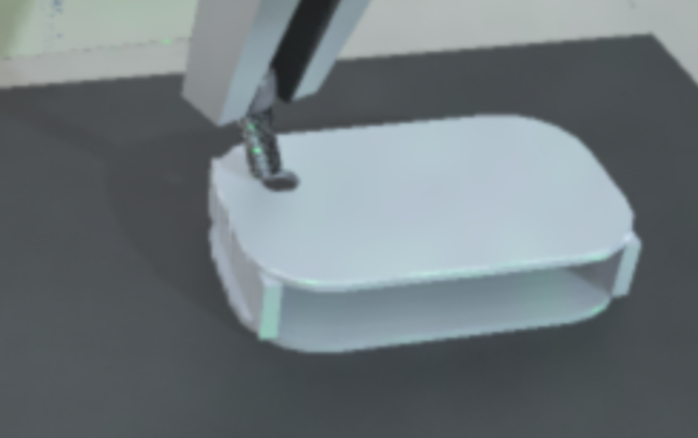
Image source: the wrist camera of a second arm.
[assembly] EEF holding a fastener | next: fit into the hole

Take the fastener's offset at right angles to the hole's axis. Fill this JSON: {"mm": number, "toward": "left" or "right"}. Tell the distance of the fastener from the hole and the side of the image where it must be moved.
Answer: {"mm": 3, "toward": "right"}
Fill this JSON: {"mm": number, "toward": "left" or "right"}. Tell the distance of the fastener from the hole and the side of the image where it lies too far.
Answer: {"mm": 3, "toward": "left"}
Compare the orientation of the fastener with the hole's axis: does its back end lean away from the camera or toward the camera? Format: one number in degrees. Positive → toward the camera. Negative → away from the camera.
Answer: 14.0
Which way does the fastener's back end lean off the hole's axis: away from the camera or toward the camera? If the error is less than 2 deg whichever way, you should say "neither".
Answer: toward
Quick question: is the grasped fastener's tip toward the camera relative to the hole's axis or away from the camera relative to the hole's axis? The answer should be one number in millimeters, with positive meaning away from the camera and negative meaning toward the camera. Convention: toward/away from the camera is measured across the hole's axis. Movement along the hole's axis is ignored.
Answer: 0
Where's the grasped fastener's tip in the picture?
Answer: (266, 169)
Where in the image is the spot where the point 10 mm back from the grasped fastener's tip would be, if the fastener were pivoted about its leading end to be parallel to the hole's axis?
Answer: (270, 121)
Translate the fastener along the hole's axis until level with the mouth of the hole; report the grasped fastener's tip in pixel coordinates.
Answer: (265, 178)
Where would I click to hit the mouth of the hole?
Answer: (280, 180)
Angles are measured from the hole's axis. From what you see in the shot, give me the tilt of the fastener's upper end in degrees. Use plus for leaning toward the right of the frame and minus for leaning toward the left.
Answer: -11.5°
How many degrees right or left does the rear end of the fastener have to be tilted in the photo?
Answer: 11.5° right.
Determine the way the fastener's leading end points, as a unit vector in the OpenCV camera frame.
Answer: [0.18, 0.63, 0.76]
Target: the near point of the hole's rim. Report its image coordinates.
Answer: (278, 192)
